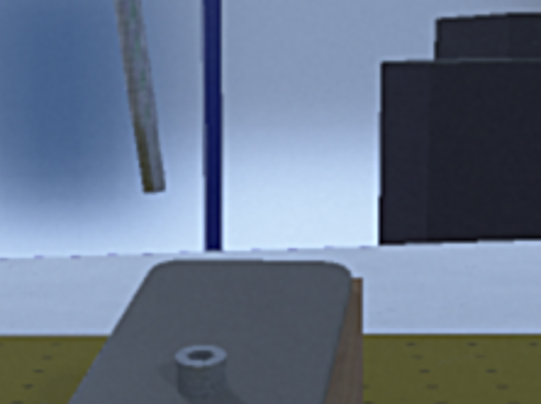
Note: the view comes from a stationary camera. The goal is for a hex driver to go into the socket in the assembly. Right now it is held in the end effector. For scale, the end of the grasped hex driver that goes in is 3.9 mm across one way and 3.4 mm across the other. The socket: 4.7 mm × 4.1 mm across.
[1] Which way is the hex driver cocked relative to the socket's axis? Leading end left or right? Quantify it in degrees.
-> 5° right
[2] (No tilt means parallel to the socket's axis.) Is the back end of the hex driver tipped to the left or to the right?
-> left
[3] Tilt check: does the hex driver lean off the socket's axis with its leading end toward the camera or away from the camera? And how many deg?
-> 4° toward
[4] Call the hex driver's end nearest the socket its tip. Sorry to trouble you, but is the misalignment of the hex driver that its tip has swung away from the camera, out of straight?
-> No
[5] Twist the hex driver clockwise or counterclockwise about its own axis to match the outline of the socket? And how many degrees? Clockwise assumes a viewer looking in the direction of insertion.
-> Can't tell exactly from this view: somewhere between 13° counterclockwise and 56° counterclockwise. A closer look or another angle would help.
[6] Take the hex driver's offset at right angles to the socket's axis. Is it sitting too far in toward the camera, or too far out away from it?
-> Too far in toward the camera
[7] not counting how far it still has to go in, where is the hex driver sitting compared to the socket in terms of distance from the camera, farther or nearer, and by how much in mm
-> nearer, 1.8 mm
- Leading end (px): (154, 191)
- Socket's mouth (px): (200, 355)
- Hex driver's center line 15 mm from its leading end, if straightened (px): (148, 91)
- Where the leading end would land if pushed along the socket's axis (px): (165, 362)
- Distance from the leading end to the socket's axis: 5.8 mm
